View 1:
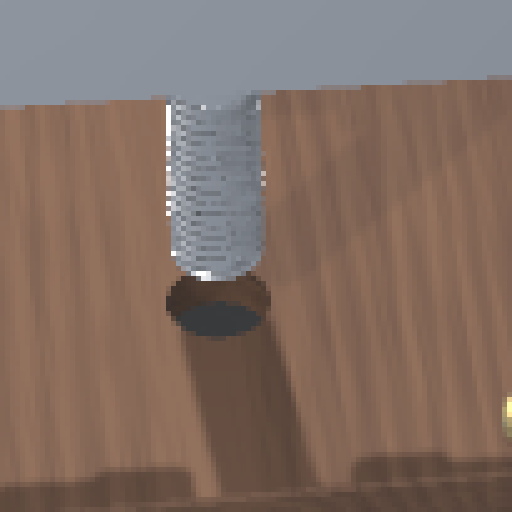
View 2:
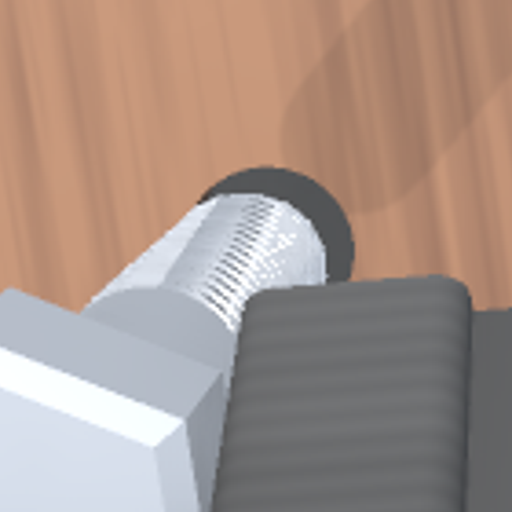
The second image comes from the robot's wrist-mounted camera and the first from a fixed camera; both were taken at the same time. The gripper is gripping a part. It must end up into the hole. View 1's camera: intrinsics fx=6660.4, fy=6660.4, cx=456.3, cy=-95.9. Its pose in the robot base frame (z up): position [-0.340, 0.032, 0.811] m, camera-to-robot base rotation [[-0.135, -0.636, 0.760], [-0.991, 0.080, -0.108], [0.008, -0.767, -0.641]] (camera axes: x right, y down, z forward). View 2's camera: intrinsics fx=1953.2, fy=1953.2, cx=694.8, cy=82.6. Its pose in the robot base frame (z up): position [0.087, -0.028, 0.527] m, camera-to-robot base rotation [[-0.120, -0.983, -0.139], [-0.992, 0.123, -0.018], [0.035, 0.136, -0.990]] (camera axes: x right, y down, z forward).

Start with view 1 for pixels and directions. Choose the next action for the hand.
It's lined up and straight, so push it straight in.
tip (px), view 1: [217, 250]
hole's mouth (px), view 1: [218, 301]
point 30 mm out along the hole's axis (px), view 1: [212, 32]
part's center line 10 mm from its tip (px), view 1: [214, 162]
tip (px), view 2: [247, 269]
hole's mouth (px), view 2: [268, 250]
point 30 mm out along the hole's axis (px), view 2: [120, 431]
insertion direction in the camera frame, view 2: [-0.03, -0.14, 0.99]
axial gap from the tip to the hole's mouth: 5.6 mm
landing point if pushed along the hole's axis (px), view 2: [268, 244]
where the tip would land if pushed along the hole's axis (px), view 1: [218, 299]
